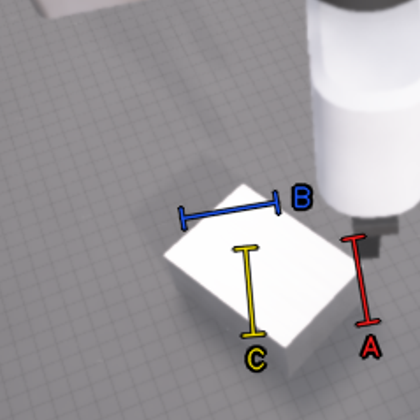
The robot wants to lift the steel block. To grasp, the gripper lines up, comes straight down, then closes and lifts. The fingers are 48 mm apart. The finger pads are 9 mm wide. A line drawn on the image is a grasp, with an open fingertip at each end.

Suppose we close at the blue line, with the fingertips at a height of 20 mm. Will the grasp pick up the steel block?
No.
